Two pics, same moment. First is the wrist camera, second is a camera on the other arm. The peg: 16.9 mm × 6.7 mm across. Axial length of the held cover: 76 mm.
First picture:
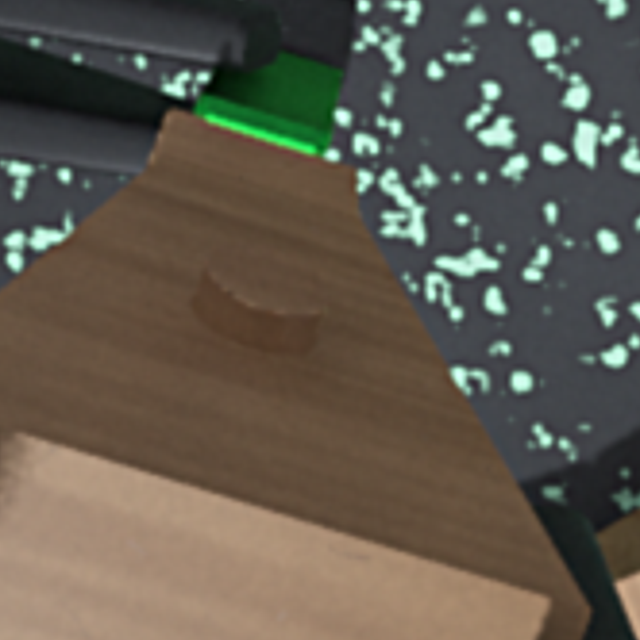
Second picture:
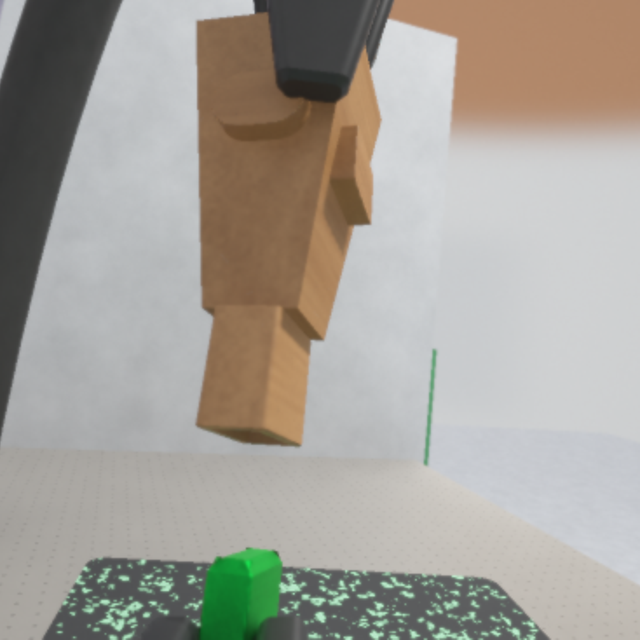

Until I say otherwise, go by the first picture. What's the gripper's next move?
Swing the held cover's rear end 3 degrees left, pivoting on its leading end. Turn it 2 degrees counterclockwise, as seen from its rear end. Shift the held cover 0.5 mm left and 1.8 mm away from the camera. Then guide it straight on.
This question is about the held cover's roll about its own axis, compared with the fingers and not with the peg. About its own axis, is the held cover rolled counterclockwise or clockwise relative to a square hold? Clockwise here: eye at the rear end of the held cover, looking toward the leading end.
clockwise
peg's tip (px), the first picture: (256, 144)
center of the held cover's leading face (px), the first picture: (248, 186)
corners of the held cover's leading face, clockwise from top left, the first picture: (169, 106), (360, 168), (326, 266), (135, 204)
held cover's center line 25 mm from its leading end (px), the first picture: (227, 300)
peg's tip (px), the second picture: (249, 553)
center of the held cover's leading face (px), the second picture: (252, 437)
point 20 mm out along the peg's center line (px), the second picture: (265, 415)
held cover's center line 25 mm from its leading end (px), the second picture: (270, 293)
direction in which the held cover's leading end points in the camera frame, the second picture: [-0.08, 0.89, -0.44]
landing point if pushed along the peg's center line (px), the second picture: (238, 551)
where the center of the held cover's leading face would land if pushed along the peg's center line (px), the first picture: (265, 131)
